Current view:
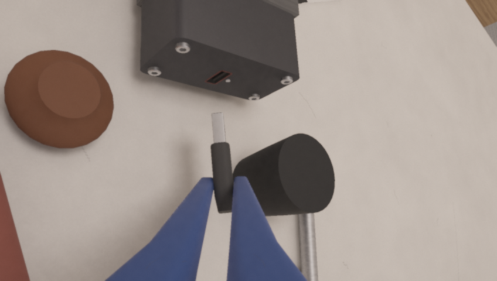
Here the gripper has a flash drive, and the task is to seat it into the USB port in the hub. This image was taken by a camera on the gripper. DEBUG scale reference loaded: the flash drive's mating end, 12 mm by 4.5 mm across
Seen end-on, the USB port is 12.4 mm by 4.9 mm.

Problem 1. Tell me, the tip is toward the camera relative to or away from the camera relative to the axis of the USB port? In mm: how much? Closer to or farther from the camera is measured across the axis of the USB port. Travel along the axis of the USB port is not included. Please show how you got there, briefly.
Tip at (217, 117), USB port at (218, 77)
Gap along the axis ≈ 22.3 mm
Pushed straight in, it lands at (216, 66)
Its miss has a component of 11.4 px toward the camera
Scale that way ≈ 1.05 px/mm
Offset = 11.4 / 1.05 = 10.9 mm
Answer: Toward, 10.9 mm
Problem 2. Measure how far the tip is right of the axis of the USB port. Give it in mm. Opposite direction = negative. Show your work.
Tip at (217, 117), USB port at (218, 77)
Gap along the axis ≈ 22.3 mm
Pushed straight in, it lands at (216, 66)
Its miss has a component of 1.5 px left
Scale that way ≈ 2.36 px/mm
Offset = 1.5 / 2.36 = 0.6 mm
Answer: -0.6
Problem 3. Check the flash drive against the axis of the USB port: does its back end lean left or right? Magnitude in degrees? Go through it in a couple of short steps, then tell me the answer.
Tip at (217, 117)
30 mm back along its center line: (224, 192)
If it were straight, that would be at (220, 192)
The difference has a component of 4.0 px right
At about 2.66 px/mm, that's 4.0 / 2.66 = 1.5 mm
Its back end leans asin(1.5 / 30) = 3° that way, so its tip points left
Answer: Right, 3°
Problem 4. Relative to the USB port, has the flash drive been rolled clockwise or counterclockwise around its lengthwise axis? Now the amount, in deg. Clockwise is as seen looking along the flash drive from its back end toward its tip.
Counterclockwise, 38°
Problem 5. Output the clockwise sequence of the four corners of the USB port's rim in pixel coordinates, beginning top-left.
(205, 81), (221, 70), (231, 73), (214, 83)
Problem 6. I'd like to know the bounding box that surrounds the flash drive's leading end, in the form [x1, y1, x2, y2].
[211, 112, 224, 122]
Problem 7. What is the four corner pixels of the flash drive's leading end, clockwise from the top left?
(211, 113), (222, 112), (224, 121), (213, 122)
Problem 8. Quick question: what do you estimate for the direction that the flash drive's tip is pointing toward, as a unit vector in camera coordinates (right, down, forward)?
[-0.10, -0.96, 0.24]
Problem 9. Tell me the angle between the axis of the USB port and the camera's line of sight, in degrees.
65°
